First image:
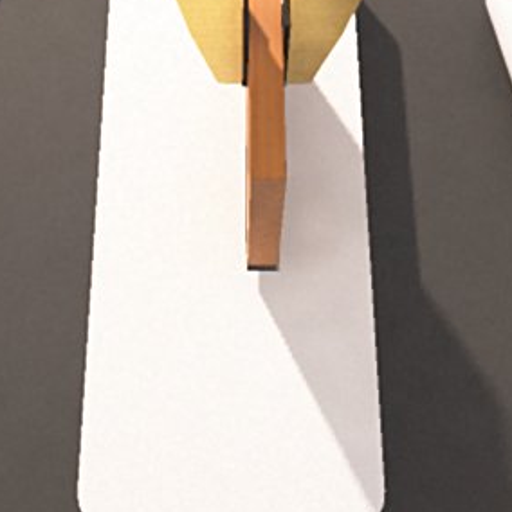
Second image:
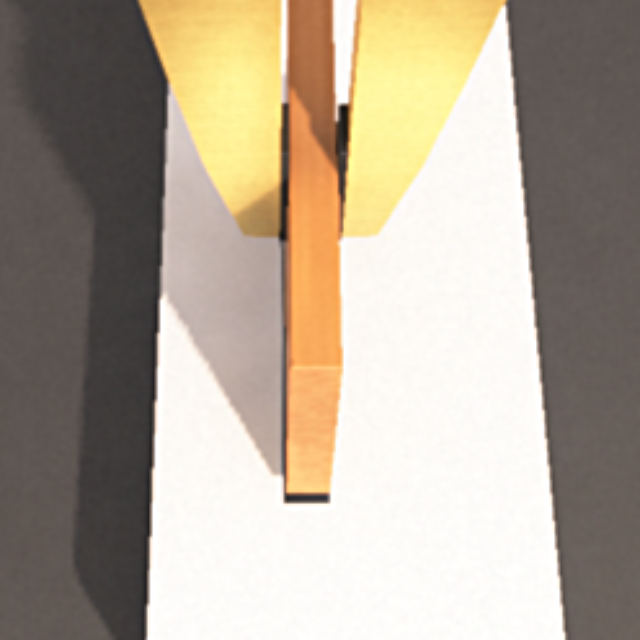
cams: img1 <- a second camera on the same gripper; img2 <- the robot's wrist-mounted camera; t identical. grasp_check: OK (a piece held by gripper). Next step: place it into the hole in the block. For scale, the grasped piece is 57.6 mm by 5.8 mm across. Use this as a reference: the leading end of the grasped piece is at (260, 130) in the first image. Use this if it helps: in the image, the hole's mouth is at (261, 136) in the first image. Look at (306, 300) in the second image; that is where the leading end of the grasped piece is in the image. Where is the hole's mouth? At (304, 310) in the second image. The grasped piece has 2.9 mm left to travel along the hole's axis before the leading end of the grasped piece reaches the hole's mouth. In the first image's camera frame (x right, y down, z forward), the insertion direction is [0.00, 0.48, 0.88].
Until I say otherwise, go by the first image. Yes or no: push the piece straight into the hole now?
Yes. It's lined up and straight, so push it straight in.
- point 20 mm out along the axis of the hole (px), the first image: (263, 90)
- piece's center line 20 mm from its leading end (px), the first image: (263, 83)
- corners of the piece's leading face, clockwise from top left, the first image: (245, 11), (272, 11), (277, 265), (247, 265)
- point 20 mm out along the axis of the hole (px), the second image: (307, 242)
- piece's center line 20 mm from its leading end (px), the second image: (309, 231)
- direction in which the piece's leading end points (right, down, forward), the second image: [0.00, 0.49, 0.87]
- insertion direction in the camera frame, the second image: [0.00, 0.49, 0.87]
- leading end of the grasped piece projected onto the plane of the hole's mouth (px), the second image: (305, 309)
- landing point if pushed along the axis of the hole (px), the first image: (260, 136)
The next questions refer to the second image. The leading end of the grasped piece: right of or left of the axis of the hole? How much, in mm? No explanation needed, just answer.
0.2 mm right
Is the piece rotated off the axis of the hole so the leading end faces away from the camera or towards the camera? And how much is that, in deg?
0 degrees
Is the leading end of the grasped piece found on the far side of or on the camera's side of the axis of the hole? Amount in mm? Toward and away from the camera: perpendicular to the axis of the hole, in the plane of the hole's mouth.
0.2 mm to the far side
